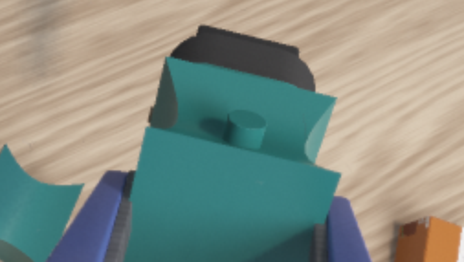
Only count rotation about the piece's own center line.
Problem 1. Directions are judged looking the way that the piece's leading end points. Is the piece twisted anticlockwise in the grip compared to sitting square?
No
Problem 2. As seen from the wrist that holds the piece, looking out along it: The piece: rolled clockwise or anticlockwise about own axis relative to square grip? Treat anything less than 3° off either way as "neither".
Clockwise
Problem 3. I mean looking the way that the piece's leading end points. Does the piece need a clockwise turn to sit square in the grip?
No
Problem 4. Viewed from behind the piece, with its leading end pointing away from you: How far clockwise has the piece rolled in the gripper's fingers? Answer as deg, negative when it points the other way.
8
